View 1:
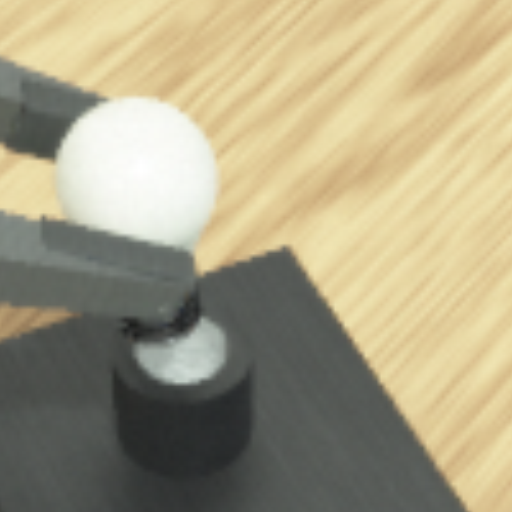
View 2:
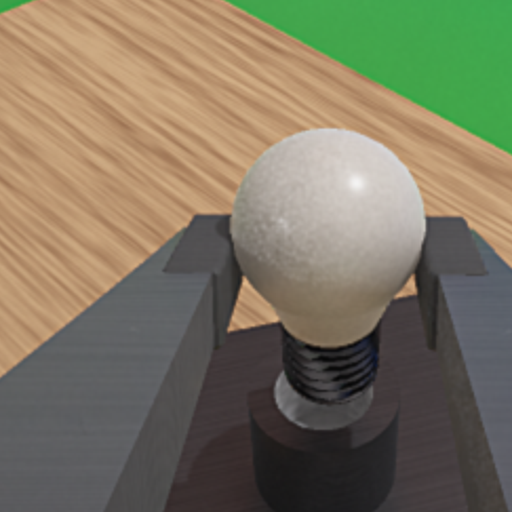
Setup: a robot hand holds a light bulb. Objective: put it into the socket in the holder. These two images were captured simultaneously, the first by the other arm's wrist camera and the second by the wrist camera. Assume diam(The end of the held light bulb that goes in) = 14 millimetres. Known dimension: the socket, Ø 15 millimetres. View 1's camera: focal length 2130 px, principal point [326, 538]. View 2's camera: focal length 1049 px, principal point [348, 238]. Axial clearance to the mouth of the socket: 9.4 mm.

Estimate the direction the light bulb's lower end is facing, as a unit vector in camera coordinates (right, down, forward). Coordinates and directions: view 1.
[0.05, 0.60, 0.80]
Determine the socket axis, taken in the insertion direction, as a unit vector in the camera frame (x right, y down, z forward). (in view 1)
[-0.03, 0.61, 0.80]
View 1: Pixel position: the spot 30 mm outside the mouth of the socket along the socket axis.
[177, 214]
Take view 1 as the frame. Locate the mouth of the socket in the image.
[182, 348]
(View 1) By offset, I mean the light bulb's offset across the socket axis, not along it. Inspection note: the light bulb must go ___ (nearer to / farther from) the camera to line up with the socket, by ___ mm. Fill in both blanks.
Farther from, 1.6 mm
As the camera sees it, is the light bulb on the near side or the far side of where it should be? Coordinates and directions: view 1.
the near side
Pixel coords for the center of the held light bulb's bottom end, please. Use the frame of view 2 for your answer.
[331, 367]
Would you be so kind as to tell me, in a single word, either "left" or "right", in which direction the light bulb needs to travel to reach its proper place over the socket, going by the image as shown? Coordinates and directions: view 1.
right
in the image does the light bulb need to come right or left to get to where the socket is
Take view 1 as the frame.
right
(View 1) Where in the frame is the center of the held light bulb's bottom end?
[159, 316]
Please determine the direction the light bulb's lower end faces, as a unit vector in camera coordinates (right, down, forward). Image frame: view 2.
[0.00, 0.69, 0.73]
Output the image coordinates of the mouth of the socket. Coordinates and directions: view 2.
[324, 390]
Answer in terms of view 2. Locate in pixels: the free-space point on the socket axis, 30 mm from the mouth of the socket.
[322, 244]
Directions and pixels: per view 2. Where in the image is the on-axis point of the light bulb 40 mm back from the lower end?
[326, 161]
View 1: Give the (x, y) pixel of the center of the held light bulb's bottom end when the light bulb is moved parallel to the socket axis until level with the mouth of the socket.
[160, 356]
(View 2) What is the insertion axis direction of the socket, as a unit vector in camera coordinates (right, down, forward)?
[-0.01, 0.75, 0.66]
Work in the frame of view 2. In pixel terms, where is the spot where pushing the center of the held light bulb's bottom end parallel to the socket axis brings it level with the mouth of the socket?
[331, 409]
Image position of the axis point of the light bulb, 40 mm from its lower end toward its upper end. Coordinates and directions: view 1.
[126, 125]
